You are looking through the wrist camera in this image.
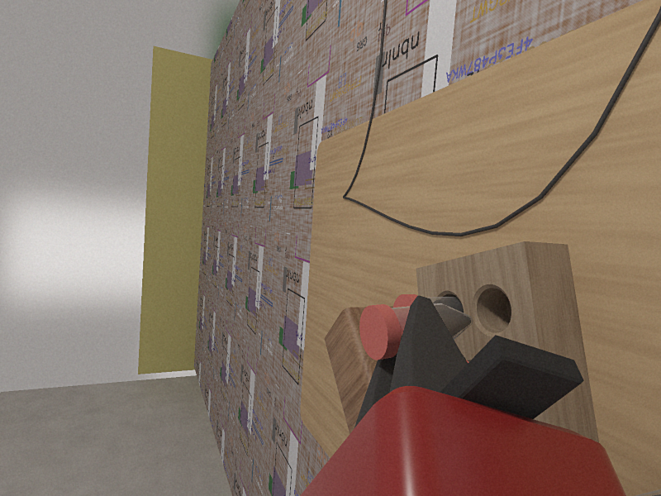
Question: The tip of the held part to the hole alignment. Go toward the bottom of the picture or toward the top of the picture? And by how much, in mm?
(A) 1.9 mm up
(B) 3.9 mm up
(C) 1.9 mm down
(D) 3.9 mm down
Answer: B
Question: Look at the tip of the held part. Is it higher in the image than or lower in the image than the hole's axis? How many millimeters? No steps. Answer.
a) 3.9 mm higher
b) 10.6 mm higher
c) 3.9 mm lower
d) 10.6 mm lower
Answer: c
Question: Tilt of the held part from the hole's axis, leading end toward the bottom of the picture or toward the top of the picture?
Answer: Up
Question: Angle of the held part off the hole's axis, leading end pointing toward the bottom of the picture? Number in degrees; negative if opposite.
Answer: -3
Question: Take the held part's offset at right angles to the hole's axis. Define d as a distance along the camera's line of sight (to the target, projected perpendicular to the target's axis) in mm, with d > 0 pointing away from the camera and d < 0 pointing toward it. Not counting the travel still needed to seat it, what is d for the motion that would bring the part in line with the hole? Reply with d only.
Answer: 2.6
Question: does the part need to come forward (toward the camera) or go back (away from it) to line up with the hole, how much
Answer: back, 2.6 mm
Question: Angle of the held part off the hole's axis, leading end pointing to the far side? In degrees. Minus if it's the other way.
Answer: 1
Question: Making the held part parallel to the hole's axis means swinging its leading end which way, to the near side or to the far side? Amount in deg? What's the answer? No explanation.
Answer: 1° to the near side
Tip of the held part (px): (469, 320)
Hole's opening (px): (490, 310)
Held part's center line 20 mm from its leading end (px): (430, 325)
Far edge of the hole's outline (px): (474, 311)
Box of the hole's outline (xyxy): [474, 287, 508, 332]
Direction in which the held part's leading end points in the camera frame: [0.90, -0.02, 0.44]
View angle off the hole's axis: 44°
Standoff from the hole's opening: 14.8 mm
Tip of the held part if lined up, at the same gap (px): (464, 310)
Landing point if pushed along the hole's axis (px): (496, 319)
